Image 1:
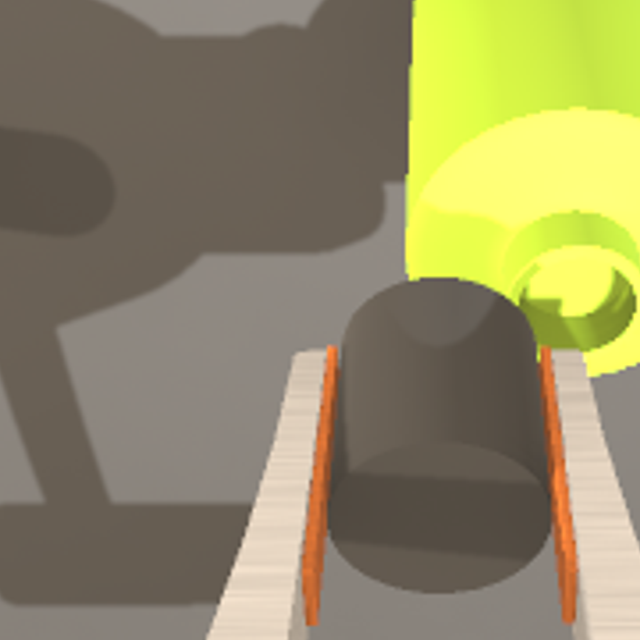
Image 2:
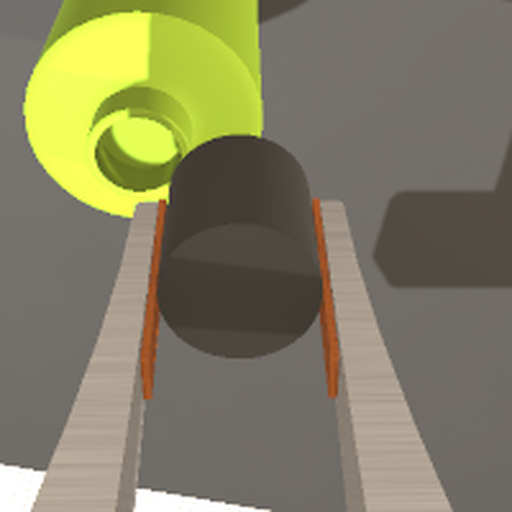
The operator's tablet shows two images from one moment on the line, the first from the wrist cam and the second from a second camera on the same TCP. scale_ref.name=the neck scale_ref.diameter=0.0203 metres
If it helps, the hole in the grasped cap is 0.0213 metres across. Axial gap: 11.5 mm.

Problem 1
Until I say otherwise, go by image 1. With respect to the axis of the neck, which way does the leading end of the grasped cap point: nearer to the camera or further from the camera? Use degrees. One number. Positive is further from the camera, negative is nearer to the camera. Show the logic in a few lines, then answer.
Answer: Leading end at (439, 351)
20 mm back along its center line: (439, 464)
If it were straight, that would be at (439, 458)
The difference has a component of 6.1 px further from the camera
At about 6.18 px/mm, that's 6.1 / 6.18 = 1.0 mm
Its rear end leans asin(1.0 / 20) = 3° that way, so its leading end points nearer to the camera
So: -3
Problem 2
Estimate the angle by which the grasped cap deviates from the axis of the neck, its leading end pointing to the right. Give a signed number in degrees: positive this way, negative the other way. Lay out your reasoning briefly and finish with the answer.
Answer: Leading end at (439, 351)
20 mm back along its center line: (439, 464)
If it were straight, that would be at (439, 458)
The difference has a component of 0.9 px to the left
At about 8.39 px/mm, that's 0.9 / 8.39 = 0.1 mm
Its rear end leans asin(0.1 / 20) = 0° that way
So: 0
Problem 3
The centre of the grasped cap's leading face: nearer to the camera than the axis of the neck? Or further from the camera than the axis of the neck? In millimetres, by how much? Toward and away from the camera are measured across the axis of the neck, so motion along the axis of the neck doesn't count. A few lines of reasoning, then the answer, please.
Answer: Image 1: leading end at (439, 351), neck at (577, 306)
Image 2: leading end at (239, 195), neck at (138, 155)
Let g be the gap along the axis, d the offset away from image 1's camera, and s the offset to the right in image 1
s ≈ -19.2 mm
In image 1 it looks 3.1 mm out along the axis: 0.61 g + 0.79 d + 0.07 s = 3.1
In image 2 it looks 4.1 mm out along the axis: 0.54 g - 0.81 d + 0.24 s = 4.1
Solving: g = 11.4 mm, d = -3.2 mm
So: 3.2 mm nearer
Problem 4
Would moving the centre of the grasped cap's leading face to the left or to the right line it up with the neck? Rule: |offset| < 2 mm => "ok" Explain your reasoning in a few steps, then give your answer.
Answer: Leading end at (439, 351), neck at (577, 306)
Gap along the axis ≈ 11.5 mm
Pushed straight on, it lands at (438, 298)
Its miss has a component of 137.5 px to the left
Scale that way ≈ 7.16 px/mm
Offset = 137.5 / 7.16 = 19.2 mm
So: right
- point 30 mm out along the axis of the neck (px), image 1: (600, 458)
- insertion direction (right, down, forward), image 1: [-0.01, -0.54, 0.84]
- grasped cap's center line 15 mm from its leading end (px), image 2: (239, 242)
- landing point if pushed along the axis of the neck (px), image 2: (238, 162)
